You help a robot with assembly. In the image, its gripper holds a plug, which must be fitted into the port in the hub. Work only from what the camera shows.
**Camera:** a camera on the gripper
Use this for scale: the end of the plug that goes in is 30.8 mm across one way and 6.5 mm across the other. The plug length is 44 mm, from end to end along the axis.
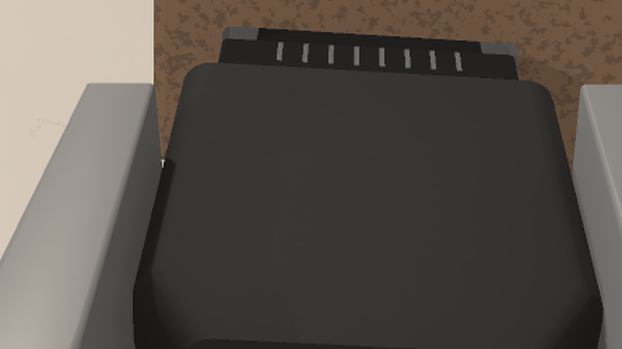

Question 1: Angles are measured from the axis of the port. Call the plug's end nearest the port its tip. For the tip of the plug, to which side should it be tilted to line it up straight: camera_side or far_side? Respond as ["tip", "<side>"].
["tip", "far_side"]

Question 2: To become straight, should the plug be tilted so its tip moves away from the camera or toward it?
It should be tilted so its tip moves away from the camera.

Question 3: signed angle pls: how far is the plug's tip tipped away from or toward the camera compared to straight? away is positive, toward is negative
-5°

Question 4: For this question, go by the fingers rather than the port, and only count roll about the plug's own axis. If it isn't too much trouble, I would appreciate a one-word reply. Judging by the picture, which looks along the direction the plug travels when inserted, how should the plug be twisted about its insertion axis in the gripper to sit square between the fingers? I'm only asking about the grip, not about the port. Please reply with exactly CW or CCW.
CCW

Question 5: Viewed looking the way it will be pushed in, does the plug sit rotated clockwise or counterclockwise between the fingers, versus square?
clockwise
